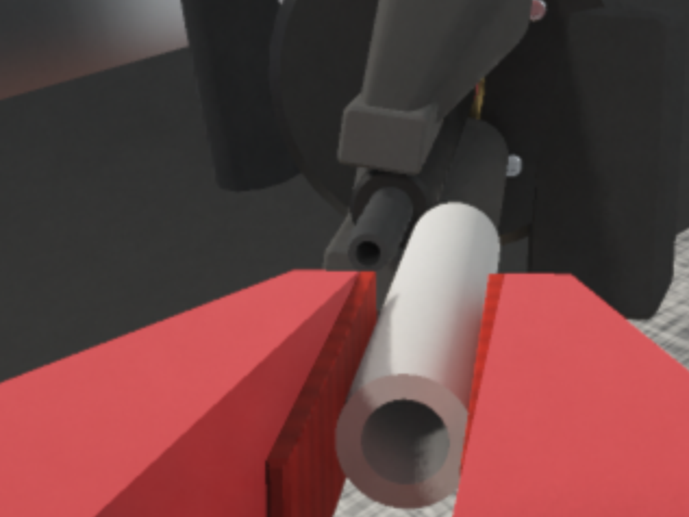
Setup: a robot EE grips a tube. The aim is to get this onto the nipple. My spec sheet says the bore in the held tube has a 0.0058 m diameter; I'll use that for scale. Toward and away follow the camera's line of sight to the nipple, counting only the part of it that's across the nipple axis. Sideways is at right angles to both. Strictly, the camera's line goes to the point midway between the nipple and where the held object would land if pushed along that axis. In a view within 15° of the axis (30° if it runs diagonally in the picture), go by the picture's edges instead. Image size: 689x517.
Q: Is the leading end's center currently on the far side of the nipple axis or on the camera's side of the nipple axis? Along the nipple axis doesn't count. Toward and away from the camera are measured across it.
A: Camera's side
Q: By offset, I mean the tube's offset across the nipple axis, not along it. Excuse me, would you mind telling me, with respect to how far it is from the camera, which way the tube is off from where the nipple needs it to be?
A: Too near the camera
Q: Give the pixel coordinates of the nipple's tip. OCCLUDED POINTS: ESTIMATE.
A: [368, 253]
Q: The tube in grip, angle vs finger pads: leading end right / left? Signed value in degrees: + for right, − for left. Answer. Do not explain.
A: 0
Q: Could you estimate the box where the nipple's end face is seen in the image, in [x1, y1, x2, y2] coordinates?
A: [348, 233, 388, 273]
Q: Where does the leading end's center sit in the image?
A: [455, 245]
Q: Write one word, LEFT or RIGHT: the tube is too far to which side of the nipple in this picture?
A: RIGHT
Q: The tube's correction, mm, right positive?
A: -8.2 mm
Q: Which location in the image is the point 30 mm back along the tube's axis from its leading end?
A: [421, 377]
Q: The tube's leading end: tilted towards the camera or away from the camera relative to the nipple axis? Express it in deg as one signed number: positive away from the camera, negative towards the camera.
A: 0
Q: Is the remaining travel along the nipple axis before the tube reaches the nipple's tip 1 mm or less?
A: Yes
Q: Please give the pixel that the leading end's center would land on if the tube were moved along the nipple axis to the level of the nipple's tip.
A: [455, 245]
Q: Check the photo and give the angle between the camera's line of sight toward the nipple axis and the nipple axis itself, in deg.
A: 21 deg
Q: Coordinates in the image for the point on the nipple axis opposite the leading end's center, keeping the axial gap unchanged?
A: [367, 254]
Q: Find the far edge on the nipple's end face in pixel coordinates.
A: [361, 271]
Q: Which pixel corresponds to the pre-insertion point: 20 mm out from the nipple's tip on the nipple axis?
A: [327, 333]
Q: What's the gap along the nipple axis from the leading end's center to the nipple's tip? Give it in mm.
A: 0.2 mm
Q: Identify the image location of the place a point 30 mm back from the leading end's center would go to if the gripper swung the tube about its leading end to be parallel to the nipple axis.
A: [421, 379]
